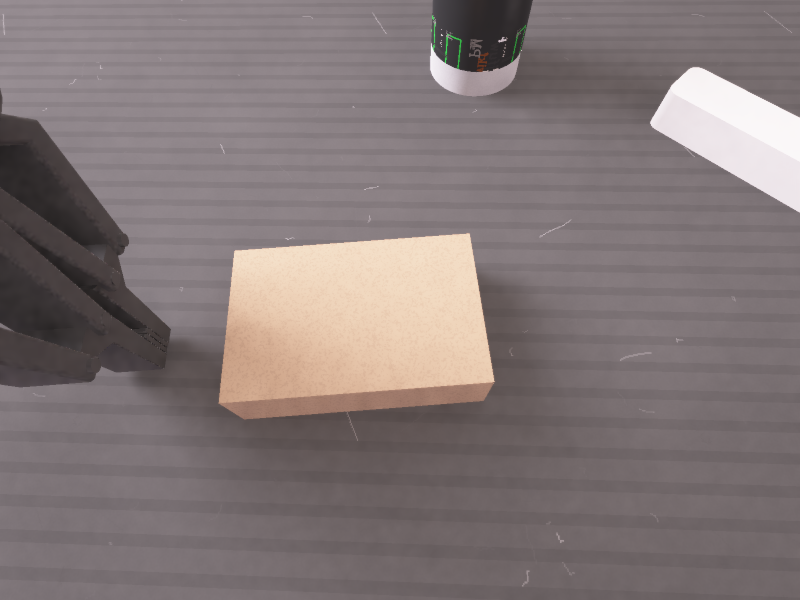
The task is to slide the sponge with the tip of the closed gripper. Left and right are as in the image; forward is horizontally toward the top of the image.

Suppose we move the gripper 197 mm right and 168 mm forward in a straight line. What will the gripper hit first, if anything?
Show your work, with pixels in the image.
Path of the gripper's tip: [143, 350] to [567, 62]
Height above the table: 4 mm to 4 mm
After 39 mm, a finger hits the sponge at [230, 293].
Answer: The sponge
